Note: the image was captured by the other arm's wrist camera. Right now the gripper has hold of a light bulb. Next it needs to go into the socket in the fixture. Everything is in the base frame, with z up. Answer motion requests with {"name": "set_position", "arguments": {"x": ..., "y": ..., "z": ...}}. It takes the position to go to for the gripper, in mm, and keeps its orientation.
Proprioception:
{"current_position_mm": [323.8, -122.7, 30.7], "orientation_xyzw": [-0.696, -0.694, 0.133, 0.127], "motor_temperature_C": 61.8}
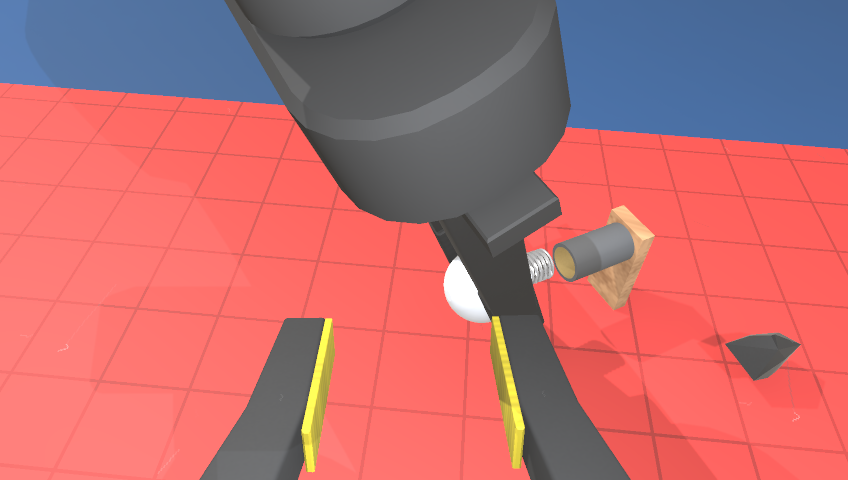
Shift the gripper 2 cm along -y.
{"name": "set_position", "arguments": {"x": 323.8, "y": -142.7, "z": 30.7}}
